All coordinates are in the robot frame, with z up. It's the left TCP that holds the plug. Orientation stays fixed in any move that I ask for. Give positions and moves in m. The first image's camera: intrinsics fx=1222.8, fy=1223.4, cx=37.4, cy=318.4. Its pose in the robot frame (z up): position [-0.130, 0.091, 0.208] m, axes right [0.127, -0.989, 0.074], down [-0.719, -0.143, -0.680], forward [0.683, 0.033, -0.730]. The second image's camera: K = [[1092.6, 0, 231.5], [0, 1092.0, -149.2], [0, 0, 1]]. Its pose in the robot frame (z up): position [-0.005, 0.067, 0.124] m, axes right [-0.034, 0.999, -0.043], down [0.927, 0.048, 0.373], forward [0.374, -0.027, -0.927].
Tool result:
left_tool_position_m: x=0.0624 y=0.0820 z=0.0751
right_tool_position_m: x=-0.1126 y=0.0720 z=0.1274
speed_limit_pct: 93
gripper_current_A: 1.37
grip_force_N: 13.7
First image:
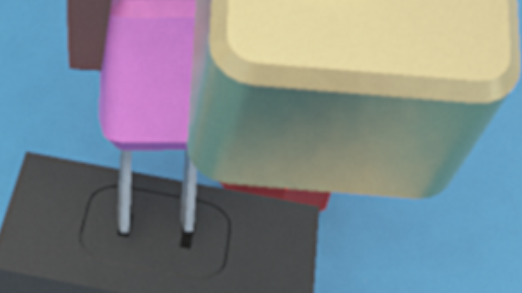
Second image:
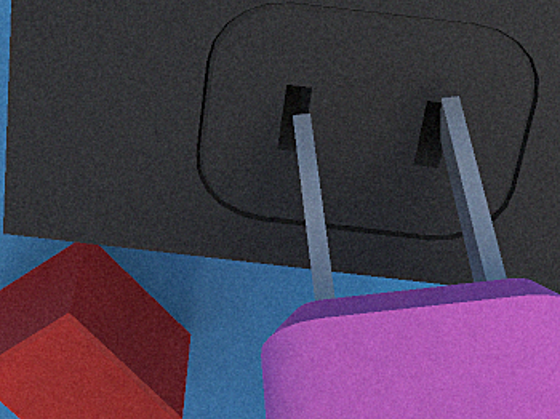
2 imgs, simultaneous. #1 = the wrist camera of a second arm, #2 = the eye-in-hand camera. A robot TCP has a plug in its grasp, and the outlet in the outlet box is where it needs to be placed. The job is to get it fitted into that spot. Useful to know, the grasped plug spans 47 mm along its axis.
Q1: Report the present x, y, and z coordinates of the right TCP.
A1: x=-0.1126 y=0.0720 z=0.1274
